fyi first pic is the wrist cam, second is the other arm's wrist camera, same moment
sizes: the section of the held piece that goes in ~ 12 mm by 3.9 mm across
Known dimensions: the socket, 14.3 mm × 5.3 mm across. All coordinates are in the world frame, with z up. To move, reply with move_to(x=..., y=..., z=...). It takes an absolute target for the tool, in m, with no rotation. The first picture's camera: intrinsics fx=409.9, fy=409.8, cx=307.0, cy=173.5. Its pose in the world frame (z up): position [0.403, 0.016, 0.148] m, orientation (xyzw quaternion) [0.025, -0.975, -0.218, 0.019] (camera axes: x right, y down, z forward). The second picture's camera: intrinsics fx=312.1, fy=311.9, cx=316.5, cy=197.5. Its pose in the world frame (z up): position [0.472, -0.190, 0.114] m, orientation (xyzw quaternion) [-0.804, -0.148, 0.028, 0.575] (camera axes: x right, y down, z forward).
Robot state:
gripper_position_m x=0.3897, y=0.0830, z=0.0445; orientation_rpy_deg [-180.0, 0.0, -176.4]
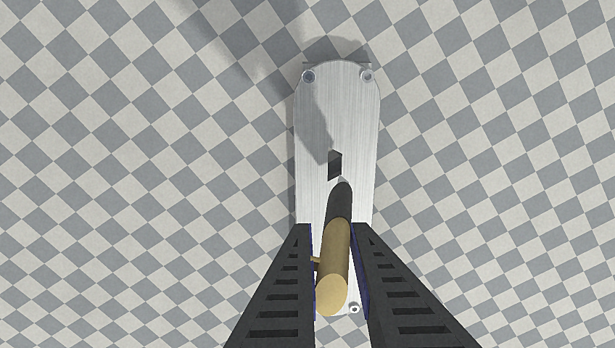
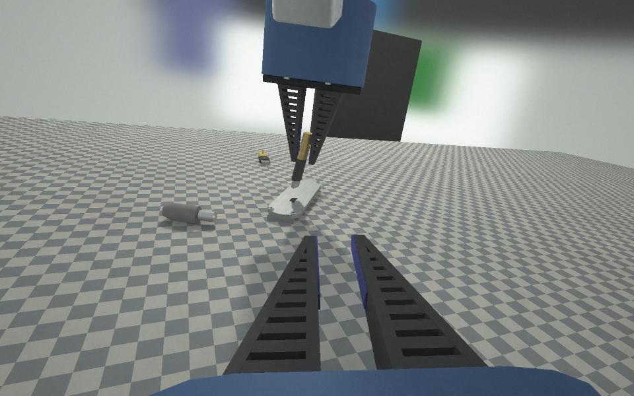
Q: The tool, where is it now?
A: x=0.3897, y=0.0830, z=0.0445
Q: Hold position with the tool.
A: move_to(x=0.3897, y=0.0830, z=0.0445)
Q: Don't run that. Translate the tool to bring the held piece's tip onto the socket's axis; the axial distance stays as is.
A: move_to(x=0.3913, y=0.0784, z=0.0445)
